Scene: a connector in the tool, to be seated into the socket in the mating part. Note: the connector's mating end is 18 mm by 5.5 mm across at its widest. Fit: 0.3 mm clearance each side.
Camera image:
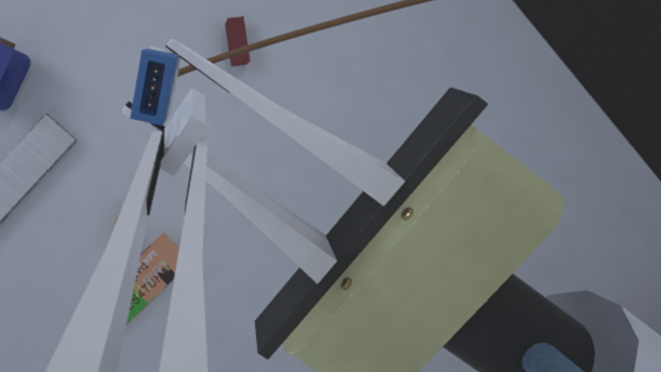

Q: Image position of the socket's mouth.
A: (152, 88)
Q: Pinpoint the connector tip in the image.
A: (184, 112)
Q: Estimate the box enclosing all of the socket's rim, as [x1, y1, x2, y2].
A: [138, 60, 165, 116]
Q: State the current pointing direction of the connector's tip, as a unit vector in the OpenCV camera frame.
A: [-0.03, -0.43, 0.90]
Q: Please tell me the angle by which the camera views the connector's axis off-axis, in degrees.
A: 21
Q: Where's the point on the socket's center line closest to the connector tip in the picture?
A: (151, 89)
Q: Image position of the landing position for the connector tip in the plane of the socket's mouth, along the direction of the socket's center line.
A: (184, 111)
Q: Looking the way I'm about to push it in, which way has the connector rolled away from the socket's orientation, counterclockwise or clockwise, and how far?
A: Clockwise, 21°.
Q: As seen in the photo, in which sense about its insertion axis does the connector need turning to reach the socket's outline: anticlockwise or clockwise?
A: anticlockwise
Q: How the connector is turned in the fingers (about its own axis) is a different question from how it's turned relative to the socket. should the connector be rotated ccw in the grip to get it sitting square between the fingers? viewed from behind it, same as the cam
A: yes
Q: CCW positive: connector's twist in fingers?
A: -28°
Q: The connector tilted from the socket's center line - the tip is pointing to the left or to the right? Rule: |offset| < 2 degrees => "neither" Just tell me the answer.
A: left
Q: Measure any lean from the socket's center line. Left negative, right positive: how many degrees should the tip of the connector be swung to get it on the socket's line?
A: 4°
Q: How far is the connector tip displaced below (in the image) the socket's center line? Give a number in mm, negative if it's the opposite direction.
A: 7.9
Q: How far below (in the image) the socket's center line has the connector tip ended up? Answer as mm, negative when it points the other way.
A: 7.9
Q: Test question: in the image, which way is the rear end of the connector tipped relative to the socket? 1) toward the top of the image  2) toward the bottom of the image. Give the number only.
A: 2
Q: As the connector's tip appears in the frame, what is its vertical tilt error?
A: Tip tilted up
